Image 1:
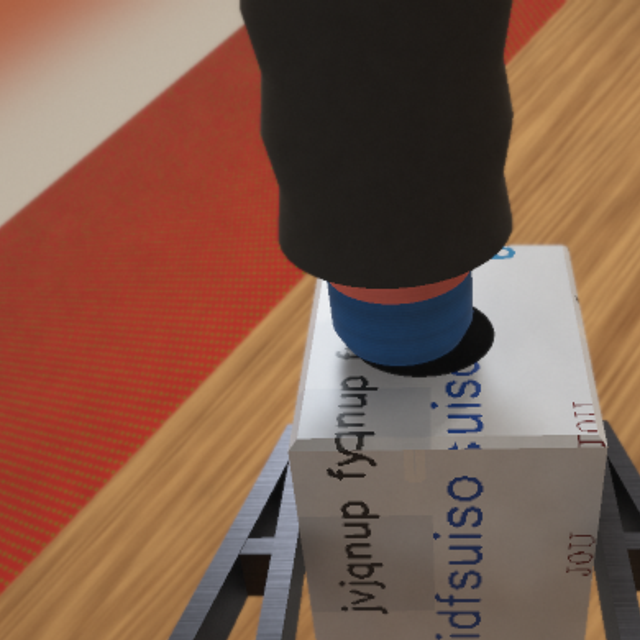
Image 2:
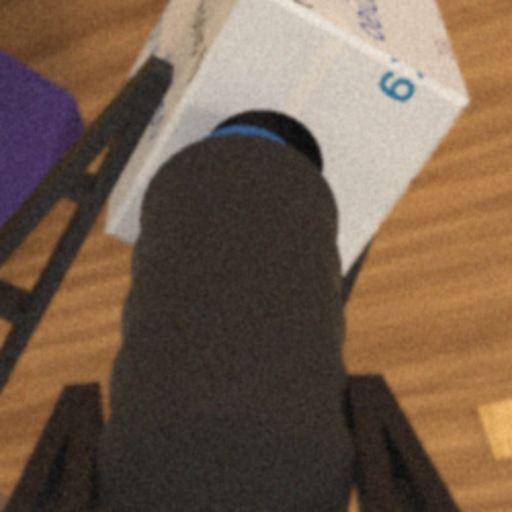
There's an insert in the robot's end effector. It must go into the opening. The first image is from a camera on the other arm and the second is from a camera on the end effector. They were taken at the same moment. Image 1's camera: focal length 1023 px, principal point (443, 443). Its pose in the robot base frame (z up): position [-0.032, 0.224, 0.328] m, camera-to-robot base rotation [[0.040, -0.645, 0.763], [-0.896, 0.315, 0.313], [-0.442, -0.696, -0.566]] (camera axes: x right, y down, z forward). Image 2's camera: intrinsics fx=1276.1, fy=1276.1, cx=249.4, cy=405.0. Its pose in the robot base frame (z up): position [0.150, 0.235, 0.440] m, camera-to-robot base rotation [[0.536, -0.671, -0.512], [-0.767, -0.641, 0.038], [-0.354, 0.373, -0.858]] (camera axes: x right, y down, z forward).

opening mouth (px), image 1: (422, 334)
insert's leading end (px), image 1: (403, 329)
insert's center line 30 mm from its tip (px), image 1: (385, 98)
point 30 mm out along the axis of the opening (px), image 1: (415, 107)
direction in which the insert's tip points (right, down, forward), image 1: [0.04, 0.75, 0.66]
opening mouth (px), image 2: (260, 167)
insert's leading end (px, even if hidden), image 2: (242, 174)
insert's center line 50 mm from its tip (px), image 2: (230, 377)
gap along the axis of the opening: 2 mm
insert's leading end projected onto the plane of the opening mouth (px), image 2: (242, 168)
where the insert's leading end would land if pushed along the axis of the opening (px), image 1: (404, 341)

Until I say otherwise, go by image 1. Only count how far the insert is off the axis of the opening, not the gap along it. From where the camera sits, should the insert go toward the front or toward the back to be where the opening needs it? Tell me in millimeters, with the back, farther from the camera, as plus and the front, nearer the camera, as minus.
+1 mm

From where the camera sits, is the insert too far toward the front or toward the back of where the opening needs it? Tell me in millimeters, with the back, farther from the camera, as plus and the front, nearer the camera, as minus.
-1 mm

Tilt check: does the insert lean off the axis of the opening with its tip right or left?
right

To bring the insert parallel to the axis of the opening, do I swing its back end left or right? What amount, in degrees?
right, 2°

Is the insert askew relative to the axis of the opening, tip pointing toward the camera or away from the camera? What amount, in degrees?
away, 1°

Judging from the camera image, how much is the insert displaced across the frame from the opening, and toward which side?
2 mm toward the left

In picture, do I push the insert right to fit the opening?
Yes
